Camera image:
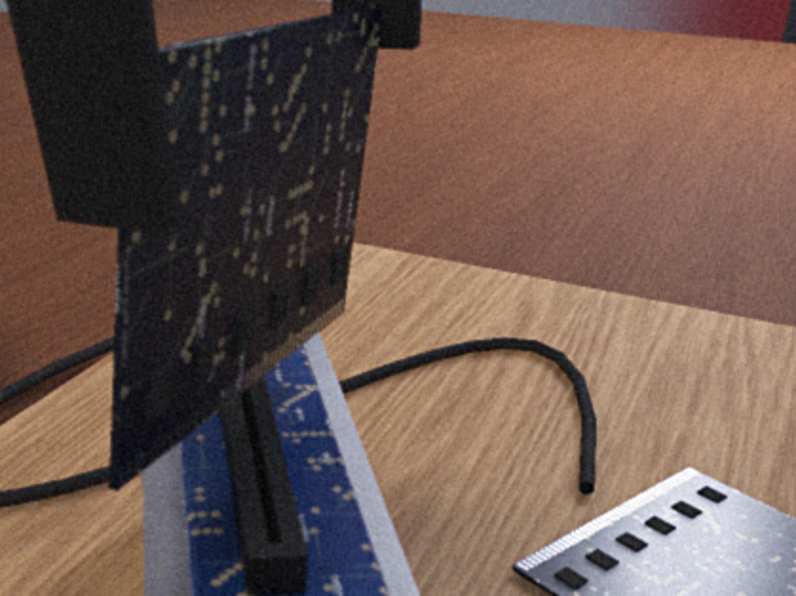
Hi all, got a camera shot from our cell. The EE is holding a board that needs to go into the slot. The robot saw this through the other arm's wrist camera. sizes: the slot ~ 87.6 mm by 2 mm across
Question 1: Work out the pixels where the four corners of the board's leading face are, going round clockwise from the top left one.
(116, 483), (333, 314), (340, 316), (125, 486)

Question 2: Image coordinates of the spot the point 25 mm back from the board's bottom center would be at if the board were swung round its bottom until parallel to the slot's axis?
(250, 259)

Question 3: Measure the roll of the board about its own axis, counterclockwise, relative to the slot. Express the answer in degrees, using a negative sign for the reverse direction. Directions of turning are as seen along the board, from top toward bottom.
-34

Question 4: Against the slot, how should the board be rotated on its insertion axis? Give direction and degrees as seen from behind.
Anticlockwise 34°

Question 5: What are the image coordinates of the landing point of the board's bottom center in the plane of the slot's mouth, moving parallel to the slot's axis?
(247, 403)

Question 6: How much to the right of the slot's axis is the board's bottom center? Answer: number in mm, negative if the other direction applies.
0

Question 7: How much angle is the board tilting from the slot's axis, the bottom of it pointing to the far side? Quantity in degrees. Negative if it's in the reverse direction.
0

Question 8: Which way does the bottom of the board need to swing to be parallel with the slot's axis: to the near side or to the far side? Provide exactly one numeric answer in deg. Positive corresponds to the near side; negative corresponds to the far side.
0

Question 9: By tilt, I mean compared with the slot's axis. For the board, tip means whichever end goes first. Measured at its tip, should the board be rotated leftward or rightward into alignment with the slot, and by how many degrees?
Rightward, 3°

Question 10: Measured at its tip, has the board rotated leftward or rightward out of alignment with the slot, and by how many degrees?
Leftward, 3°

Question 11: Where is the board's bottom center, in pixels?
(247, 385)

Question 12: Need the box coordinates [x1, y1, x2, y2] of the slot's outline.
[224, 312, 281, 536]

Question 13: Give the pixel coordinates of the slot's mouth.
(247, 402)

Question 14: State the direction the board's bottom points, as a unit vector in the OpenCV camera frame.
[-0.08, 0.91, 0.39]

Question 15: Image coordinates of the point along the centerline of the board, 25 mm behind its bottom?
(259, 259)

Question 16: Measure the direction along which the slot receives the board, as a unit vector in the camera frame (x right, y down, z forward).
[-0.02, 0.91, 0.40]

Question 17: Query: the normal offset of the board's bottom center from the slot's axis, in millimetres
0
